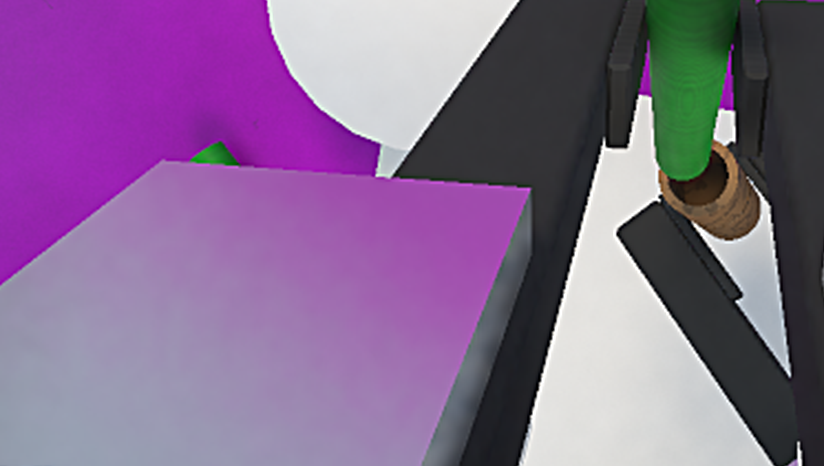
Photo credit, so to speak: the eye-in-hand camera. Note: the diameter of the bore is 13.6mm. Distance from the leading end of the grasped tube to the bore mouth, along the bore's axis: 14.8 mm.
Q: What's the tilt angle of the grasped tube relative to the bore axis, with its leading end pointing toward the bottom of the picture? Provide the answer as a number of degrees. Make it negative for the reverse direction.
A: 2

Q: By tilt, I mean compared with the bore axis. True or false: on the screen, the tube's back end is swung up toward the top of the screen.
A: True

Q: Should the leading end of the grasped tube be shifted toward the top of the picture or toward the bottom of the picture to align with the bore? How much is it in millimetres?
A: 2 mm down

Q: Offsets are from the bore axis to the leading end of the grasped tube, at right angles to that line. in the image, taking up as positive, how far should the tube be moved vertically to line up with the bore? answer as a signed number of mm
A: -2 mm

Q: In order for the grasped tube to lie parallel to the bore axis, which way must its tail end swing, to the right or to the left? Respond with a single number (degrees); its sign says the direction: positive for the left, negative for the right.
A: 11
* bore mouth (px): [697, 175]
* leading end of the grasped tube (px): [682, 153]
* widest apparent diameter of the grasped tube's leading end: 55 px
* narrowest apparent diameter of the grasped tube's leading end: 53 px
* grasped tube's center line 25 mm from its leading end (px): [684, 121]
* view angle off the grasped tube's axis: 13°
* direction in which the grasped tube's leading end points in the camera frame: [0.06, 0.28, 0.96]
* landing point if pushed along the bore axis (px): [694, 166]
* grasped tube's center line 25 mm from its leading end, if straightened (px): [657, 126]
